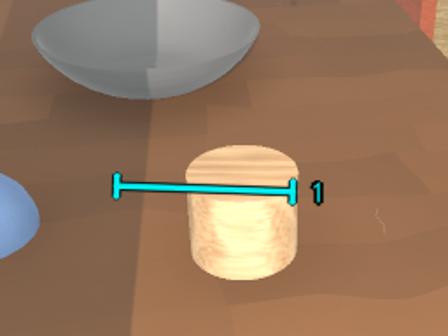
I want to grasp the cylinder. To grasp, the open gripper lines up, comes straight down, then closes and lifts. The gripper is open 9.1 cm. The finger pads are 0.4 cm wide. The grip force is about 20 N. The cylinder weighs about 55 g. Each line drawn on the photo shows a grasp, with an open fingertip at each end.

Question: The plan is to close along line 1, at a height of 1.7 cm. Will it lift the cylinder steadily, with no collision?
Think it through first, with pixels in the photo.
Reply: Open fingertips: [116, 185] and [292, 191]
Way in: clear.
The fingers overlap it by 2.6 cm from their tips.
They only catch its edge, so the first finger pushes it aside.
Answer: No
